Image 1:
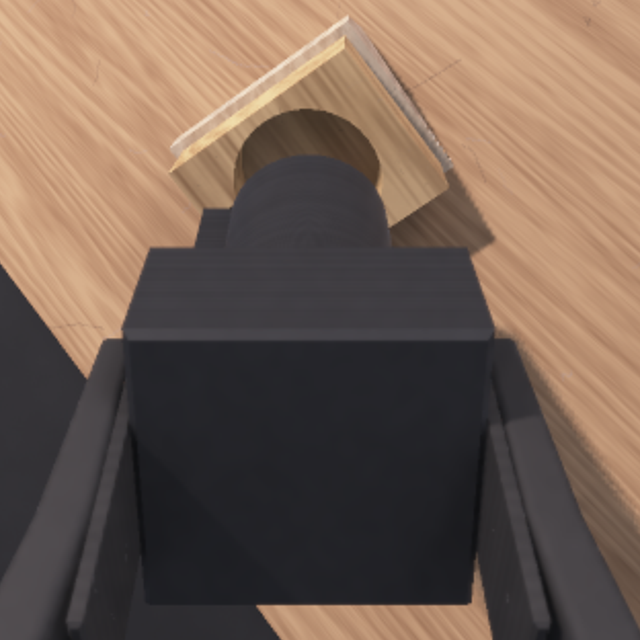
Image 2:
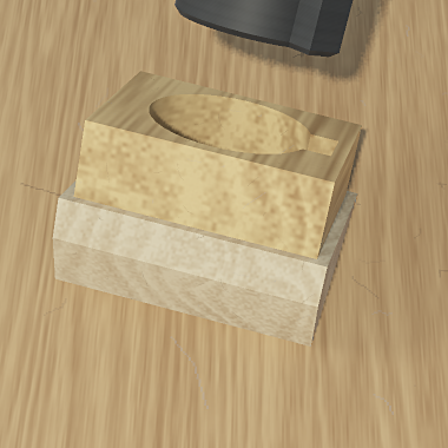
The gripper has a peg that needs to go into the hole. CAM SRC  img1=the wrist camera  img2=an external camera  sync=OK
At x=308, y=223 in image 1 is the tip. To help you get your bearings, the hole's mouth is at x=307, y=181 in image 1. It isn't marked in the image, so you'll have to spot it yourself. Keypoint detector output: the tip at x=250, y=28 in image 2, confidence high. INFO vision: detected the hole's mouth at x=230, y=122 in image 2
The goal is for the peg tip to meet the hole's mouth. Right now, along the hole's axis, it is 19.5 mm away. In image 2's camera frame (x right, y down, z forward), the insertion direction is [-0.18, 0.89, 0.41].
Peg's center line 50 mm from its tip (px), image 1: x=308, y=402
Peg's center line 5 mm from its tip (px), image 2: x=256, y=4
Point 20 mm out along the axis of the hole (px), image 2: x=248, y=28
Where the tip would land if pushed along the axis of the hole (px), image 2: x=232, y=120
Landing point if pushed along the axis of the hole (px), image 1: x=312, y=187

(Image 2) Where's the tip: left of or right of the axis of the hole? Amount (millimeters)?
Right, 0.4 mm

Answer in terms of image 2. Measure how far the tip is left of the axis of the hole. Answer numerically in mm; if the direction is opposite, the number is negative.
-0.4

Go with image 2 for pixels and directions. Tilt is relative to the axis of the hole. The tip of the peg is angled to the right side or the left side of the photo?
It is angled to the left side.

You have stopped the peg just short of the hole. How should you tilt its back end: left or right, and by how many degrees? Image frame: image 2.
Left, 3°

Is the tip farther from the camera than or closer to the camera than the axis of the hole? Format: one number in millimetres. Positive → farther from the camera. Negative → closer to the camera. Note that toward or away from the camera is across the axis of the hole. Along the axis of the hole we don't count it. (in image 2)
2.0

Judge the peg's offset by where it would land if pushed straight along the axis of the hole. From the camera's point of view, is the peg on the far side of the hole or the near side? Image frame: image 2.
The far side

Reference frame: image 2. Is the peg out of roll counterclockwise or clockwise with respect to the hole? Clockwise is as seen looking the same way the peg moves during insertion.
Clockwise

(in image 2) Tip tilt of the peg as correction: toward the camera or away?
As correction, the tip should be tilted 7° away from the camera.
